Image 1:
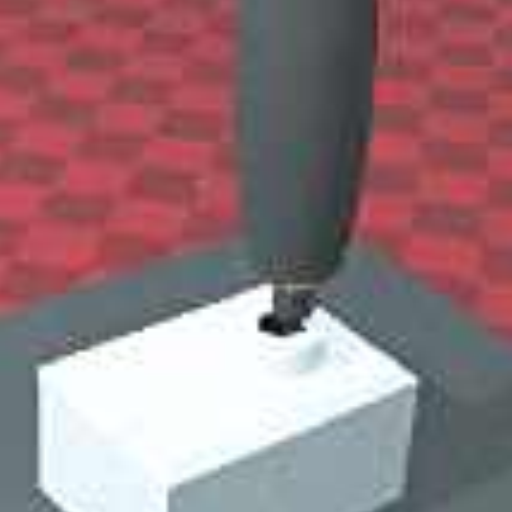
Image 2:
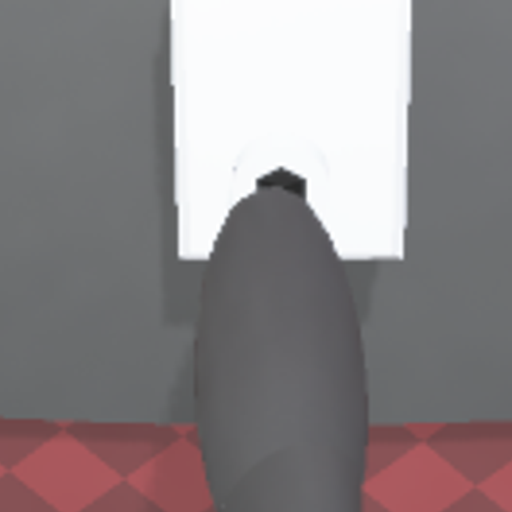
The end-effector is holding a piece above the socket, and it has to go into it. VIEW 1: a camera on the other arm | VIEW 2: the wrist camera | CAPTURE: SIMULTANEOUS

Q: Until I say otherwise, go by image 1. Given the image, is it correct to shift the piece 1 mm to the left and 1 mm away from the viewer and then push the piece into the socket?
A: No. Twist the piece 22° anticlockwise, as seen from its tail end. Then make that move, and guide it straight in.
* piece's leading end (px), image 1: [293, 311]
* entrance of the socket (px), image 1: [280, 323]
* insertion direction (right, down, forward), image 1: [0.01, 0.85, 0.53]
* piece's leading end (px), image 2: [269, 205]
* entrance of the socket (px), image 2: [281, 191]
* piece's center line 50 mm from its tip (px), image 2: [287, 498]
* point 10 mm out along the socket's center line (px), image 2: [280, 234]
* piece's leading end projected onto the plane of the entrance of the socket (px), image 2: [269, 196]
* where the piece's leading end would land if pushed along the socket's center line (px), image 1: [292, 327]
